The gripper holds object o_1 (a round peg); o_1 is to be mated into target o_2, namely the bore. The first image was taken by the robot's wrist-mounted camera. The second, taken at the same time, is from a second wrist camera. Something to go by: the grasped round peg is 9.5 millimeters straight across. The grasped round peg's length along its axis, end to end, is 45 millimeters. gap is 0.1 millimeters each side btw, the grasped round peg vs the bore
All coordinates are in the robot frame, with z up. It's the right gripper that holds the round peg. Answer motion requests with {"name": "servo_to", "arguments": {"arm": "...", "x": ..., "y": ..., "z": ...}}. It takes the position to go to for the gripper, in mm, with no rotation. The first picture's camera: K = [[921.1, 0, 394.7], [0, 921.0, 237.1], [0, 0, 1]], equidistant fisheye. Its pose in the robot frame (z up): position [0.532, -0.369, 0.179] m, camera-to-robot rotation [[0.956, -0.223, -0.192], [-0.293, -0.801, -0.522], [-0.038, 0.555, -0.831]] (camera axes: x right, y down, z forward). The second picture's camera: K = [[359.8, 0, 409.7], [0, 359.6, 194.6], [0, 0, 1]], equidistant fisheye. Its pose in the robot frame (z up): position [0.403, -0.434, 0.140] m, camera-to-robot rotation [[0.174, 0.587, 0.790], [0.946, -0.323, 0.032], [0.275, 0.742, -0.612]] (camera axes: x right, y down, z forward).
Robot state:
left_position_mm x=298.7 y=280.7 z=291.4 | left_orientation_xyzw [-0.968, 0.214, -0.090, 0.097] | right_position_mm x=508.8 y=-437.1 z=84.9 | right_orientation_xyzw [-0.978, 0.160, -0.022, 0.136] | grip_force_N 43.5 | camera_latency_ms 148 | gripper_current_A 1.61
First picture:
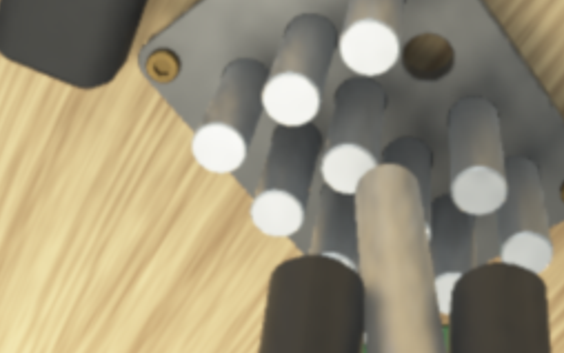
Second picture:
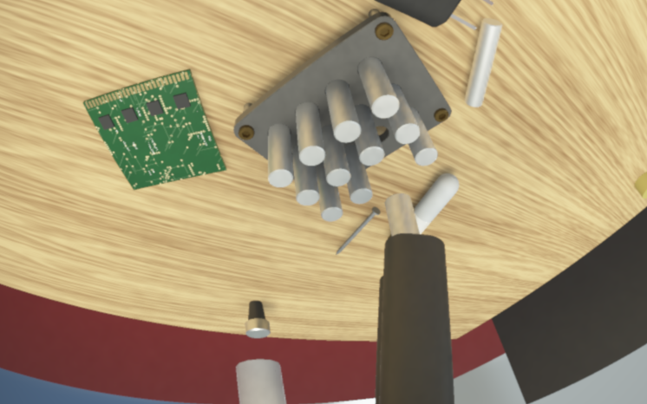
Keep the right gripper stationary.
{"name": "servo_to", "arguments": {"arm": "right", "x": 508.8, "y": -437.1, "z": 84.9}}
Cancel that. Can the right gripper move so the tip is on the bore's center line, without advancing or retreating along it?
{"name": "servo_to", "arguments": {"arm": "right", "x": 515.2, "y": -435.9, "z": 84.9}}
